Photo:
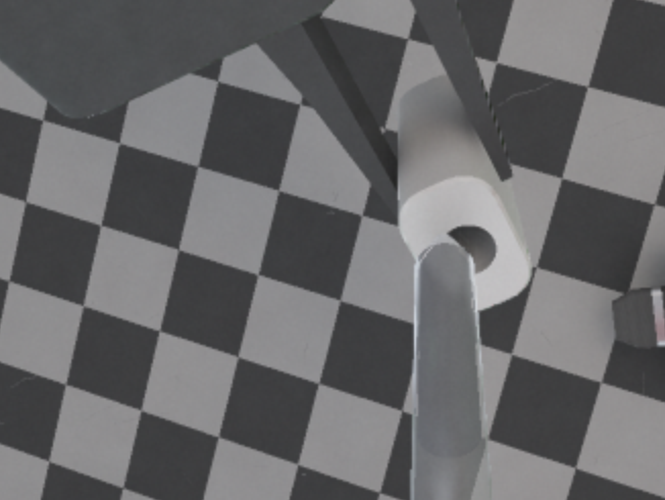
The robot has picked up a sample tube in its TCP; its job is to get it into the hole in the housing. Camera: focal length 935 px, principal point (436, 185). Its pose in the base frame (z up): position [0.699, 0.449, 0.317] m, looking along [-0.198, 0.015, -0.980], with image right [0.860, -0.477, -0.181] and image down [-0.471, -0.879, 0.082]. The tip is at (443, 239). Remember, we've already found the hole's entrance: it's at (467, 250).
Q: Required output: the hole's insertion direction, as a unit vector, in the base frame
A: [0.00, 0.43, -0.90]

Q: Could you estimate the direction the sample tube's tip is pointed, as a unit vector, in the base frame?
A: [0.05, 0.44, -0.89]

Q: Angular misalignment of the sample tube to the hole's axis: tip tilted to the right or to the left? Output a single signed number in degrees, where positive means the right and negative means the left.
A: 2.1

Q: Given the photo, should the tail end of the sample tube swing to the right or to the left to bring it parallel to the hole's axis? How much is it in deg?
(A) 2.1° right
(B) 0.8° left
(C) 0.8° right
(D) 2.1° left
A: A

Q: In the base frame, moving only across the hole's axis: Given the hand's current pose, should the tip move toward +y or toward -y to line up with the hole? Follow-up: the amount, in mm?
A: 5 mm -y

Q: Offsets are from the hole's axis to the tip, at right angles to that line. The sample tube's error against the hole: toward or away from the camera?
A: Toward

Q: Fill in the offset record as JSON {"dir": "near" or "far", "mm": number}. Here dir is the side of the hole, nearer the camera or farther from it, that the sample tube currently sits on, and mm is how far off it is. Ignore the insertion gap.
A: {"dir": "near", "mm": 4}

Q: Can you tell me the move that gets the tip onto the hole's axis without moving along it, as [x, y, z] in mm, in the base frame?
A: [2.9, -4.7, -2.2]

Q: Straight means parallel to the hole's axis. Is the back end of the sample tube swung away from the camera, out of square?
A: Yes

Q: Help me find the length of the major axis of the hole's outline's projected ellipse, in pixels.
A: 58

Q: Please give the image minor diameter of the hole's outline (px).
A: 50

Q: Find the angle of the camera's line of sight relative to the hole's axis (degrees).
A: 31.2

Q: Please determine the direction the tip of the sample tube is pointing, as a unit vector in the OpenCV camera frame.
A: [-0.01, -0.49, 0.87]

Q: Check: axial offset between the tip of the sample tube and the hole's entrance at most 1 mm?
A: Yes

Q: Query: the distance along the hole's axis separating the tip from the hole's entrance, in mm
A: 0

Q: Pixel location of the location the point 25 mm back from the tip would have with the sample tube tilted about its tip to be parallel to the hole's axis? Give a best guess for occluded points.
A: (450, 305)

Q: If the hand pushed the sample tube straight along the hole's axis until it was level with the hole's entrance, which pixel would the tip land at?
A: (443, 238)

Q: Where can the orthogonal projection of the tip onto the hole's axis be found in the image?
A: (467, 250)

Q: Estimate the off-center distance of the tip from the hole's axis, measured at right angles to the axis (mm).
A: 6
